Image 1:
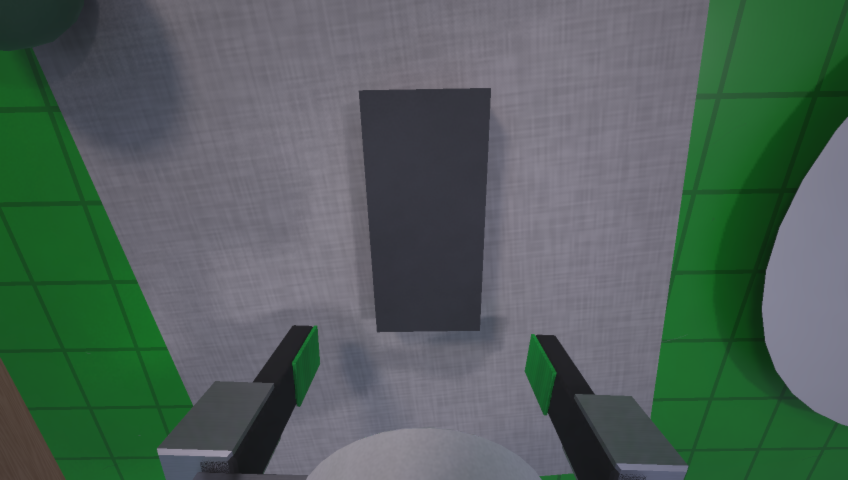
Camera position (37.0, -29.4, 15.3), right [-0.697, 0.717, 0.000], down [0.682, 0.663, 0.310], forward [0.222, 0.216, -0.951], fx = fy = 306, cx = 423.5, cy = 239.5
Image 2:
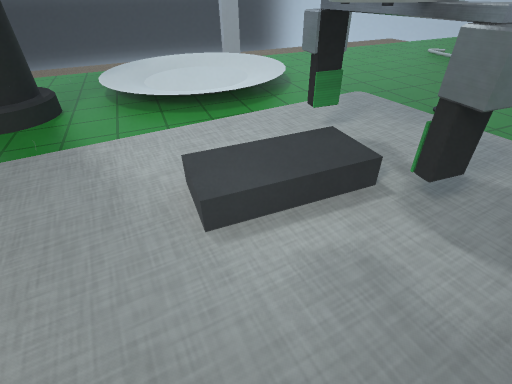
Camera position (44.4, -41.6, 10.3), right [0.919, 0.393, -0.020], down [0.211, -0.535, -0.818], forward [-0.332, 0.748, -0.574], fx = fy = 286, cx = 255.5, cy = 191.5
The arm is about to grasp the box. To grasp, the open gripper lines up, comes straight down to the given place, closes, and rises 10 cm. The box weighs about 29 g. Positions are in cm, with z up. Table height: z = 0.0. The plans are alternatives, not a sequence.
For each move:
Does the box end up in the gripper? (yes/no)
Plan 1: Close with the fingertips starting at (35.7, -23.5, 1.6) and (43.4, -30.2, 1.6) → yes
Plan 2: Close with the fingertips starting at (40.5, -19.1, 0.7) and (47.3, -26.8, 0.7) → yes
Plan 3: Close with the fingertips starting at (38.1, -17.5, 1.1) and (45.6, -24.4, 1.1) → no
